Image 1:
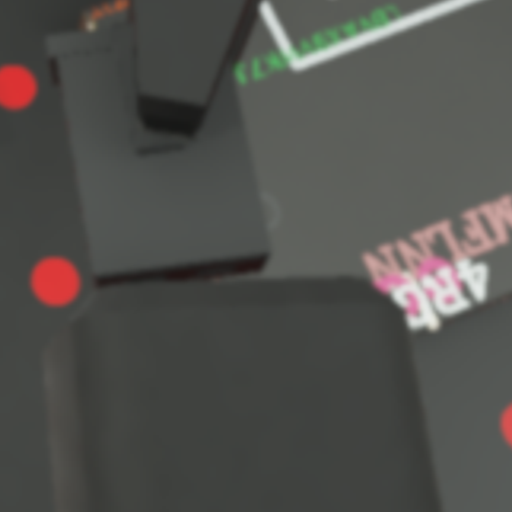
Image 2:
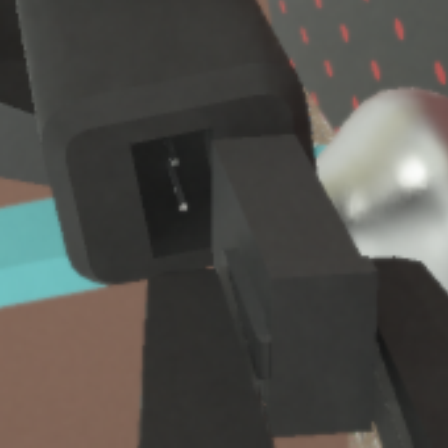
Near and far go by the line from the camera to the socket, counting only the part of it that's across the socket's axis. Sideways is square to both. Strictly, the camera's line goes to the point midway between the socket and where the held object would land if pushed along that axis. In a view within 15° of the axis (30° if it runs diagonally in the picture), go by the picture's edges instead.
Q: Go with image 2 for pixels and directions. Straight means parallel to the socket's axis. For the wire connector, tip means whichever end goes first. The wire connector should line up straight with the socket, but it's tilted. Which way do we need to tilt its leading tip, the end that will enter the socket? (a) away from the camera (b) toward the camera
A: b

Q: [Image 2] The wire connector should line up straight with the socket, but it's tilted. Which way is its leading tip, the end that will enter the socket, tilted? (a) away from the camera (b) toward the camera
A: a

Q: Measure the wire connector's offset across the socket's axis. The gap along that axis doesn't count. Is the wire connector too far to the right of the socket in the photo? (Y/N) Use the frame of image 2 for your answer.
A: Y

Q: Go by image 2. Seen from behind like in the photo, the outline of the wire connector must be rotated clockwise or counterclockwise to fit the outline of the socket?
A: counterclockwise
